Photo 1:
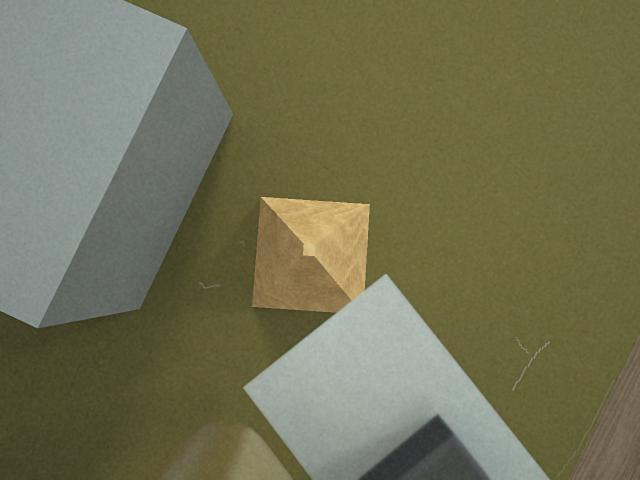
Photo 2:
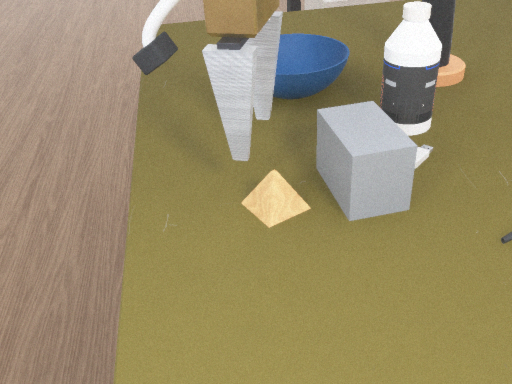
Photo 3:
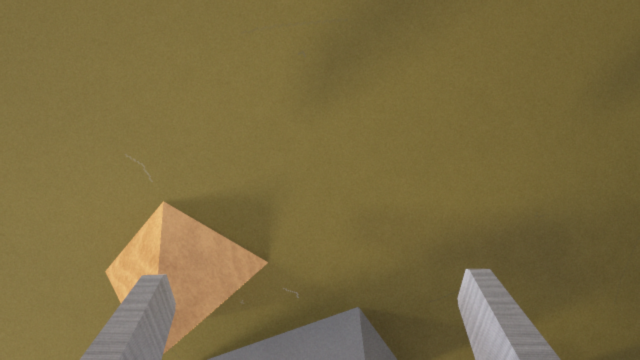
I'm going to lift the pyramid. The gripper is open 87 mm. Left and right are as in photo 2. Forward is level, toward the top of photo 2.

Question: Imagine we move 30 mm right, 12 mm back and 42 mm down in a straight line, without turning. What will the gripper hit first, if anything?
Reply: The pyramid
